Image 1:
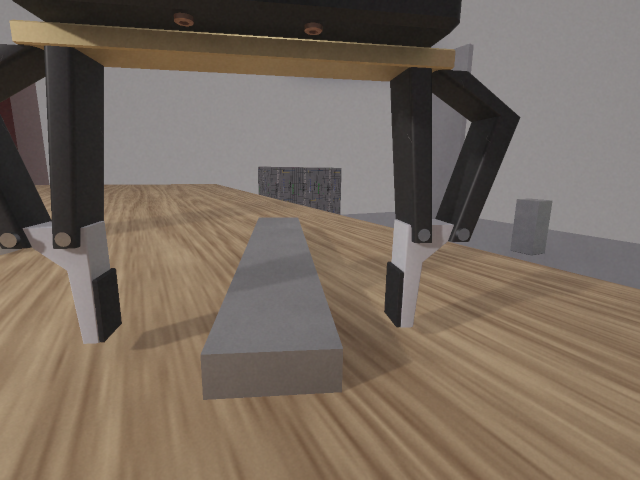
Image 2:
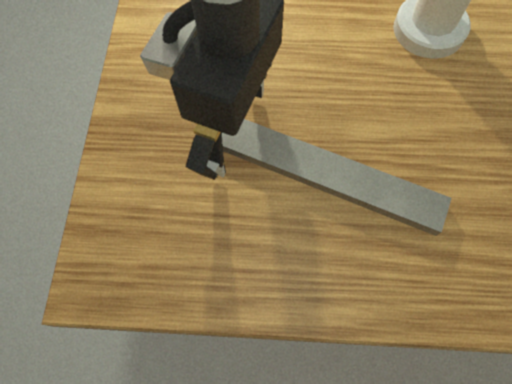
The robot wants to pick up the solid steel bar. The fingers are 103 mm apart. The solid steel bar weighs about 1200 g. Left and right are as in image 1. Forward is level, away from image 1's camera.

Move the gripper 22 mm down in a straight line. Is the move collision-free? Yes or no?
No
